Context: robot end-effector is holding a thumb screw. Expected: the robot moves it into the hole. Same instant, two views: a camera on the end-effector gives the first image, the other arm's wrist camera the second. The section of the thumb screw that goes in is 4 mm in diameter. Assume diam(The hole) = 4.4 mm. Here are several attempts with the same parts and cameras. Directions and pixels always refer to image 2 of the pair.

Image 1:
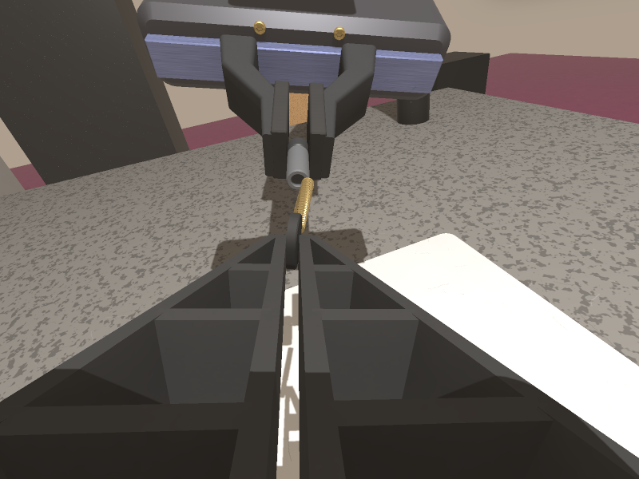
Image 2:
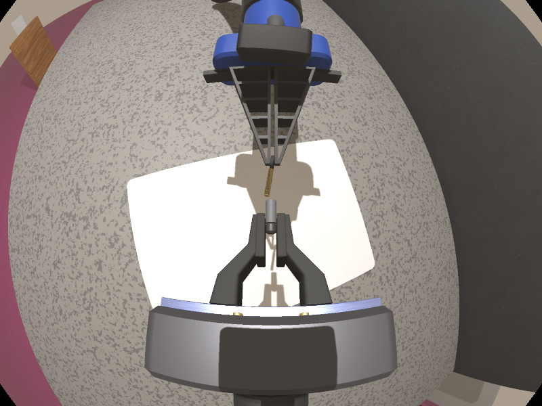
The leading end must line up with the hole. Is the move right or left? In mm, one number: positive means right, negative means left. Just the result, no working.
+3
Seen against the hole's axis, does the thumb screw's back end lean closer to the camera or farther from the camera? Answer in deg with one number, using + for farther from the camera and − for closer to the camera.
-1
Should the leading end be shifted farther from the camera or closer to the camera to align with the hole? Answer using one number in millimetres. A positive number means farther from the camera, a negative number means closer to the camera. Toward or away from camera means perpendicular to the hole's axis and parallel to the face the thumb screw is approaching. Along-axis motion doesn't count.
+1
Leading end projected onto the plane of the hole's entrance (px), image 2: x=266, y=200
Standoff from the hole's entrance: 3 mm

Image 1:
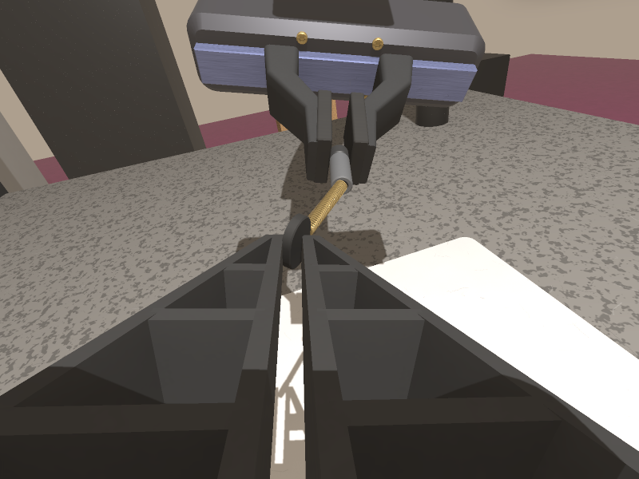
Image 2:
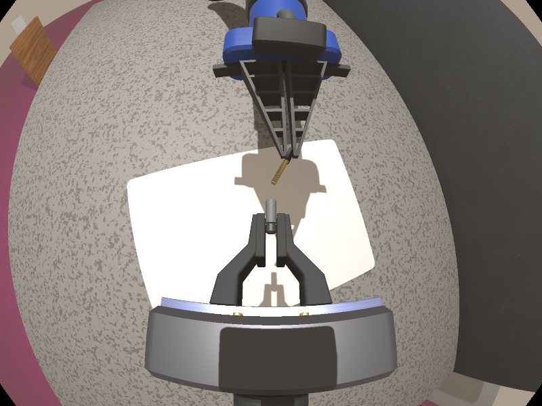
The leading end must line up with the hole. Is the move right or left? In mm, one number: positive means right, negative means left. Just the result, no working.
-2
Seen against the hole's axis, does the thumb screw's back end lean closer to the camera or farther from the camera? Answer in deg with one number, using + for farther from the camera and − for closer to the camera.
+3
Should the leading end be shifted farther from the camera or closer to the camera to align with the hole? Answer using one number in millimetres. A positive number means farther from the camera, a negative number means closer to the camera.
+7
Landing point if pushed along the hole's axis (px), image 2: x=273, y=196
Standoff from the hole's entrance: 10 mm
